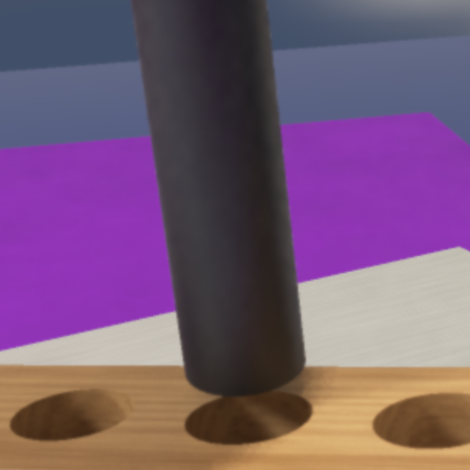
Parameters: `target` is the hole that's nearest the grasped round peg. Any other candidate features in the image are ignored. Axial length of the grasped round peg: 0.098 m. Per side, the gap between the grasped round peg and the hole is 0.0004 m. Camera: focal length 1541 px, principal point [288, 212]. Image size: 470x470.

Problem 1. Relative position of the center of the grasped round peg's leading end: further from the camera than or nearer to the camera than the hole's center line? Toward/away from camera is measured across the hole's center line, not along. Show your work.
Tip at [245, 365], hole at [248, 416]
Gap along the axis ≈ 5.9 mm
Pushed straight in, it lands at [249, 393]
Its miss has a component of 22.8 px further from the camera
Scale that way ≈ 2.1 px/mm
Offset = 22.8 / 2.1 = 10.9 mm
Final answer: Further
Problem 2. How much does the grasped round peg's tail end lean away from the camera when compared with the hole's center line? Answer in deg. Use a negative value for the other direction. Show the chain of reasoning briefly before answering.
If it were straight, the grasped round peg would be seen about 69° from end-on
It's seen about 61° from end-on
Its tail end leans 69 - 61 = 8° nearer to the camera, so its tip points further from the camera
Final answer: -8
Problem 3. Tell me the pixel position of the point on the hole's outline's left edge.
[184, 425]
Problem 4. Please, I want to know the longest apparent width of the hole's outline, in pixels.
129 px
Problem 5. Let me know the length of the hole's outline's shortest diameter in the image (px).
52 px
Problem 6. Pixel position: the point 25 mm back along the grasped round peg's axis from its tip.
[230, 246]
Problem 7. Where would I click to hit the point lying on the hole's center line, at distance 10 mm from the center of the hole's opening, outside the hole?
[242, 366]
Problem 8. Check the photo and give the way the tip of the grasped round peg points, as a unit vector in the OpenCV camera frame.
[0.10, 0.91, 0.40]
